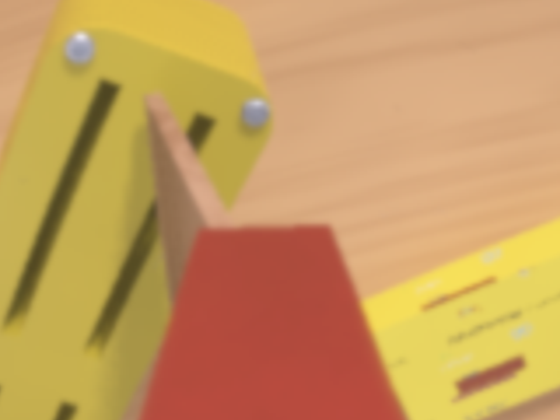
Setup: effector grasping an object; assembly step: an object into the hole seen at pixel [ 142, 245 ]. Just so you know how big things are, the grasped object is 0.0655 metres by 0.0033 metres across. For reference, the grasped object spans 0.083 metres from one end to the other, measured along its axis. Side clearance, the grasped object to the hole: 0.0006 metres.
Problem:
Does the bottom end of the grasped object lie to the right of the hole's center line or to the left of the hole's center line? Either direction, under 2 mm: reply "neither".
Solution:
Right
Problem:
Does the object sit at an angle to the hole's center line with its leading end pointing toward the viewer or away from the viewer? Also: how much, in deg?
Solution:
Away, 5 degrees
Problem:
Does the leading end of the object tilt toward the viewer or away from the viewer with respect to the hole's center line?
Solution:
Away
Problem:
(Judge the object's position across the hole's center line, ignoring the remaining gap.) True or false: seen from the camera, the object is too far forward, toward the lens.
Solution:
True
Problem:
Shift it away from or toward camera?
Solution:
Away
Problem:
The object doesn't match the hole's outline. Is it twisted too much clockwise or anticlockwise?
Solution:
anticlockwise
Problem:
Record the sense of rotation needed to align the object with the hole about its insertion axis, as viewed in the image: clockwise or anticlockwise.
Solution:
clockwise
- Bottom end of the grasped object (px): [169, 241]
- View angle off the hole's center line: 32 degrees
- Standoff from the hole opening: 0.64 cm
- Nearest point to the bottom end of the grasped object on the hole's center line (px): [143, 261]
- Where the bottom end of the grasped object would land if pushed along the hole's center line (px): [168, 225]
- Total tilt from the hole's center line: 10 degrees
